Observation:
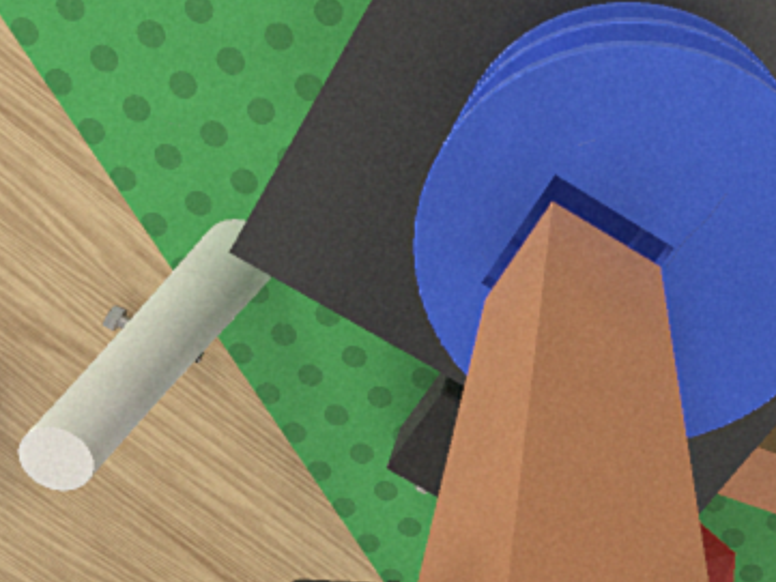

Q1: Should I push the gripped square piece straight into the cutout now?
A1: Yes. It's lined up and straight, so push it straight in.

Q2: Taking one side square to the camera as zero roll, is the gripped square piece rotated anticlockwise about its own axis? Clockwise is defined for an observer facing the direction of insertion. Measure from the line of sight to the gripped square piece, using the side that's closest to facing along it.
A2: No

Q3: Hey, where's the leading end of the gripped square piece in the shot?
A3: (572, 283)

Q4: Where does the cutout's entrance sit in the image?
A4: (576, 265)

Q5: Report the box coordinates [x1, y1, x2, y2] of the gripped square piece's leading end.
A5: [485, 201, 660, 359]

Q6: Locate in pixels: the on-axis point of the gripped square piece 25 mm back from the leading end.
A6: (569, 343)

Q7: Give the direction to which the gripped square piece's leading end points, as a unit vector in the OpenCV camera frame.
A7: [0.03, -0.34, 0.94]

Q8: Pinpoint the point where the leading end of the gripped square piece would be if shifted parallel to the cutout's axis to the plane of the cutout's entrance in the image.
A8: (573, 270)

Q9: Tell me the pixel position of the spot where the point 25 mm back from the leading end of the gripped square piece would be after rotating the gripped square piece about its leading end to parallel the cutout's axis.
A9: (567, 342)
